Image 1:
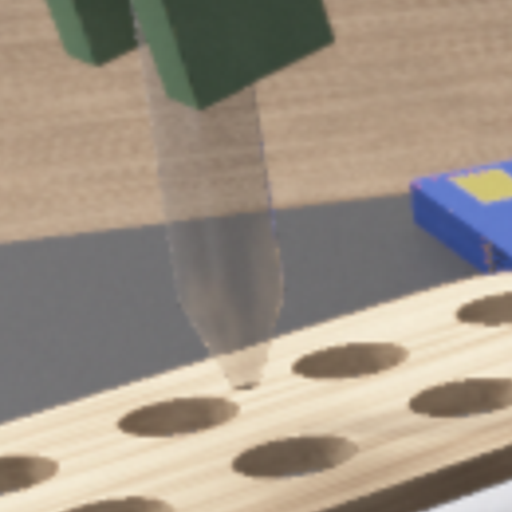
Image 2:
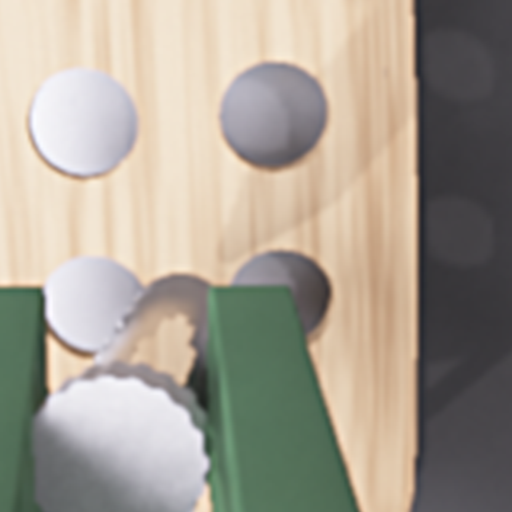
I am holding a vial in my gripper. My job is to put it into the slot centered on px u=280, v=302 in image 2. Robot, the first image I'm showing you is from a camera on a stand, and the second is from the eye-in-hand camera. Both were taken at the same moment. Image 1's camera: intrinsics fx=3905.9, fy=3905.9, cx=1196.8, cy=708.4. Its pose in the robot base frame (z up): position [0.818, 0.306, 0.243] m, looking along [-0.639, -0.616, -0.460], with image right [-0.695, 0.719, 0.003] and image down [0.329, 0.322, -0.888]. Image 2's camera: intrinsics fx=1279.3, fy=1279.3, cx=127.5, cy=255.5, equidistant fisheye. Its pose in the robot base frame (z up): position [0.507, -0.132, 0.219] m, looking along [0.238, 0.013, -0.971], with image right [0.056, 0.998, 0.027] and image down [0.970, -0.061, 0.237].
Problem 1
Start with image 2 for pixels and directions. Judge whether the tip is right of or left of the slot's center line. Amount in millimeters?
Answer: 13 mm left
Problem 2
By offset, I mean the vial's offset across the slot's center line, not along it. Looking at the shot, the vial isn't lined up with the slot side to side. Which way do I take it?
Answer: Right
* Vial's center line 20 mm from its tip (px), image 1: (223, 239)
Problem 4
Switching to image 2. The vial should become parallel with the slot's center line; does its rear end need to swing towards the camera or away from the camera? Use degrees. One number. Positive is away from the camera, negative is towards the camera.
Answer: +4
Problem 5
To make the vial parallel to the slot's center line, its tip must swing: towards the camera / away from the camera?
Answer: Towards
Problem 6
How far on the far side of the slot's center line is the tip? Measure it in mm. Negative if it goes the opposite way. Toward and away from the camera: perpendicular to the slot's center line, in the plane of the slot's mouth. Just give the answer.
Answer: -3
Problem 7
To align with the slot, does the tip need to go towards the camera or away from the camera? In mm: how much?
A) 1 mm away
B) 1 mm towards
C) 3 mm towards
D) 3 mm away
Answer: D
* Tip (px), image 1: (245, 387)
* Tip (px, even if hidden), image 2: (189, 301)
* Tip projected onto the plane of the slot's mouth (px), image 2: (190, 290)
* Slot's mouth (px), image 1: (294, 456)
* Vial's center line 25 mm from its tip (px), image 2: (170, 344)
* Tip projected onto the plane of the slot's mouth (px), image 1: (253, 432)
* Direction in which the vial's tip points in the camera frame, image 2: [0.15, -0.18, 0.97]
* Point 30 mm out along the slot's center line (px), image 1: (258, 237)
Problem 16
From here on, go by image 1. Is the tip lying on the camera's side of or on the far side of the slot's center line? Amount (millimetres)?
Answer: 13 mm to the far side
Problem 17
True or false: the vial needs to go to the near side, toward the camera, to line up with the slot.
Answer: True
